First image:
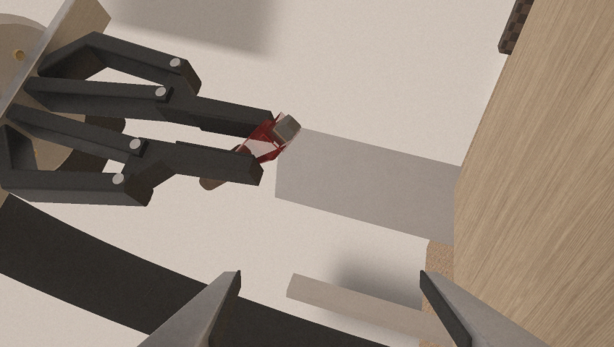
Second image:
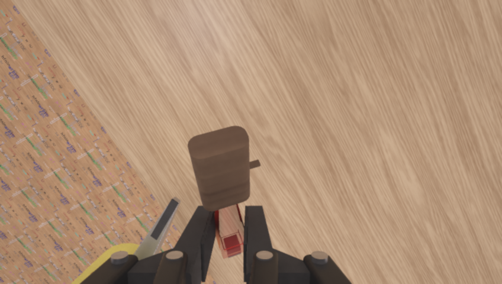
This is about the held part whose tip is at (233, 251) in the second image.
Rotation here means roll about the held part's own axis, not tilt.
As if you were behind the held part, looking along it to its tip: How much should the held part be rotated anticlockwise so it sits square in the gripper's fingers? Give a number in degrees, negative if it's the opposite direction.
-19

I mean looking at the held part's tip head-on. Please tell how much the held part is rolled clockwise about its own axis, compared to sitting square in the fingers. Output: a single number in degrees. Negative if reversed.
+19

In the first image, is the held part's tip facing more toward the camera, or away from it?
Toward

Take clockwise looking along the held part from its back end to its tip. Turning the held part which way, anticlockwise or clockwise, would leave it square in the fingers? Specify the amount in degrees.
19 degrees clockwise
